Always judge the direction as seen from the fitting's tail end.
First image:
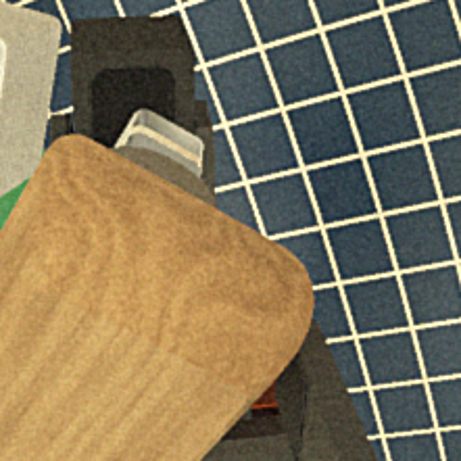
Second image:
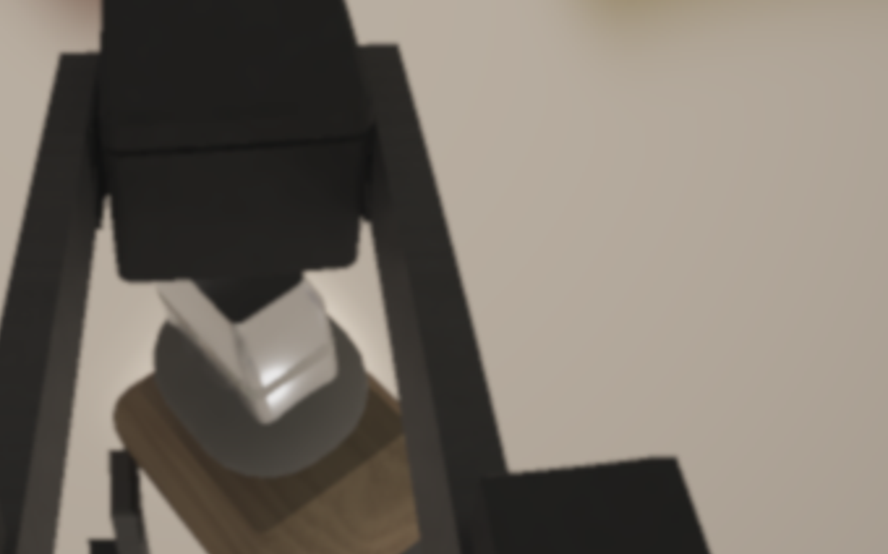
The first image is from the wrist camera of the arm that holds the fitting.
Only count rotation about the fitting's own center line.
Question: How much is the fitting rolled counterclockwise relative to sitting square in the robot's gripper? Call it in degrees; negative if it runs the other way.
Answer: -29.9

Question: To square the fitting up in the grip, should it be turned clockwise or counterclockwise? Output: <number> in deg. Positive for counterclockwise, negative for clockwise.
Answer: 29.9
